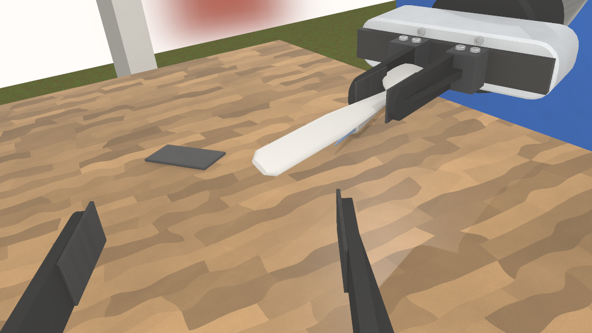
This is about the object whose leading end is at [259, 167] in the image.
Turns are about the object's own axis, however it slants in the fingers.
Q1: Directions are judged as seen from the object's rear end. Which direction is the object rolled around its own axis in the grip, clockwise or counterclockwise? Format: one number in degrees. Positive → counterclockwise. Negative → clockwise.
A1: 30.2
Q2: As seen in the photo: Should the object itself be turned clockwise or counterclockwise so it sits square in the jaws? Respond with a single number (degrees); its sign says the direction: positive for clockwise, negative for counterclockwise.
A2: -30.2
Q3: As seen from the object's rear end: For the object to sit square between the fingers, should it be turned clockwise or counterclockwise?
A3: clockwise
